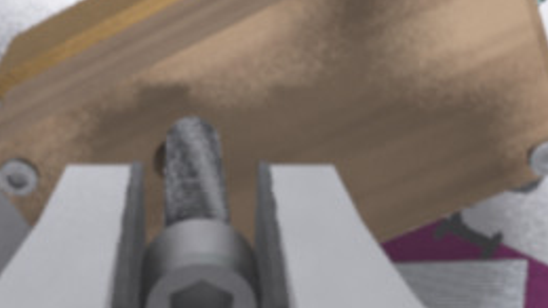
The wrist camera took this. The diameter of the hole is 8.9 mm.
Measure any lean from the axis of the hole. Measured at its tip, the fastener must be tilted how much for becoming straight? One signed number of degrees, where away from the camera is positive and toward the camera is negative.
-5°

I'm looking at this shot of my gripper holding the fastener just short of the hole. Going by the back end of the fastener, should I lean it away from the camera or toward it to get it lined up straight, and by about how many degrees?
Away from the camera, 5°

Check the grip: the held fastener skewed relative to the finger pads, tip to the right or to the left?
left

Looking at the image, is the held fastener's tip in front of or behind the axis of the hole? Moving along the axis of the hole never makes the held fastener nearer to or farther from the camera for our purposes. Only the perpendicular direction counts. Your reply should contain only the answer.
in front

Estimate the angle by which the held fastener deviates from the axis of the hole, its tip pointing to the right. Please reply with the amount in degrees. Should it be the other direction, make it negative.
-1
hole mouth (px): [180, 161]
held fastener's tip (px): [192, 140]
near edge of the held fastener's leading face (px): [193, 116]
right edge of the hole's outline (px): [207, 162]
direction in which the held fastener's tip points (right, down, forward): [-0.03, -0.47, 0.88]
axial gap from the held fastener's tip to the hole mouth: 8 mm
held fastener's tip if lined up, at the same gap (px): [179, 186]
